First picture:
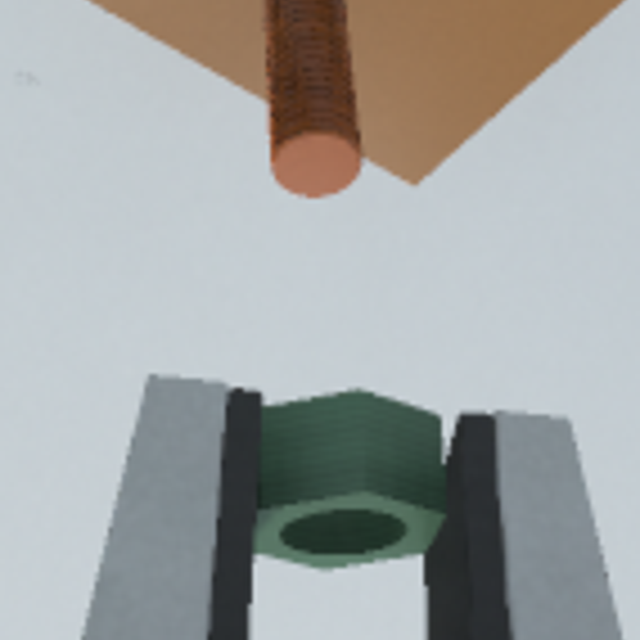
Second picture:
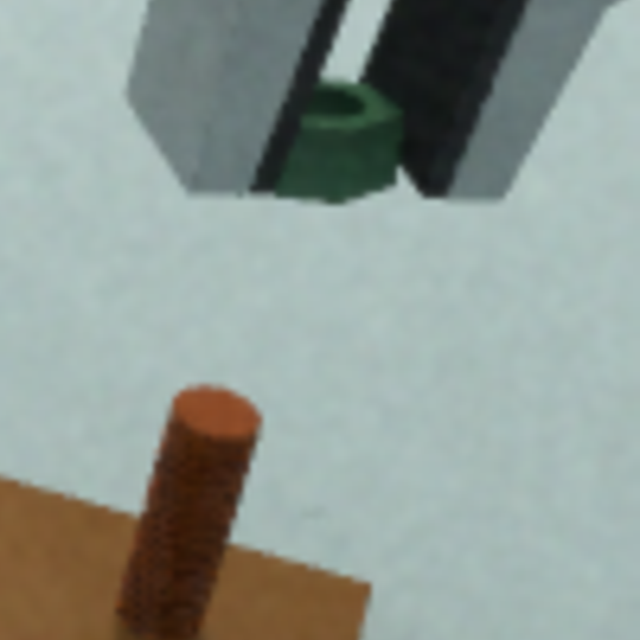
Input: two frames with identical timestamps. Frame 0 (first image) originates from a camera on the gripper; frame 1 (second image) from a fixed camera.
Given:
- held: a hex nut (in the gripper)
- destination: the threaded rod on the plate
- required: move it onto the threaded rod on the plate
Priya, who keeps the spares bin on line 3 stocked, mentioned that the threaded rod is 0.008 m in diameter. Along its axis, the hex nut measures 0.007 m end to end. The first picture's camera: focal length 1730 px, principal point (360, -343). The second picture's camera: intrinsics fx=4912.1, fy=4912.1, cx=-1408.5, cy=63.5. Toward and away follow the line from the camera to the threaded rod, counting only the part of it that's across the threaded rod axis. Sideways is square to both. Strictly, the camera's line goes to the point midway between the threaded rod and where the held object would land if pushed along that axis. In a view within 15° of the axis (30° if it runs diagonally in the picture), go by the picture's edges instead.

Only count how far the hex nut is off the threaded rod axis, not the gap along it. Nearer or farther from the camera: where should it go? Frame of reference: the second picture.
farther
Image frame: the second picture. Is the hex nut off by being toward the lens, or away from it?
Toward the lens, 2 mm.
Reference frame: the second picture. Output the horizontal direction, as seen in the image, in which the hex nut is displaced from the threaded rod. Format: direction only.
right
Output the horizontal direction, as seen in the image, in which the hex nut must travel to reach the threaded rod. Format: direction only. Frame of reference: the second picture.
left
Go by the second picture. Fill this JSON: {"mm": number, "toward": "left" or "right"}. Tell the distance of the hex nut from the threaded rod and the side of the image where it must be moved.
{"mm": 1, "toward": "left"}
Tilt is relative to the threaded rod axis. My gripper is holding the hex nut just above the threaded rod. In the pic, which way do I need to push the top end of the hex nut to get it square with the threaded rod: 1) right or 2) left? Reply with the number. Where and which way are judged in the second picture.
1
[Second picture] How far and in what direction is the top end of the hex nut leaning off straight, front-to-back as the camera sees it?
13° away from the camera
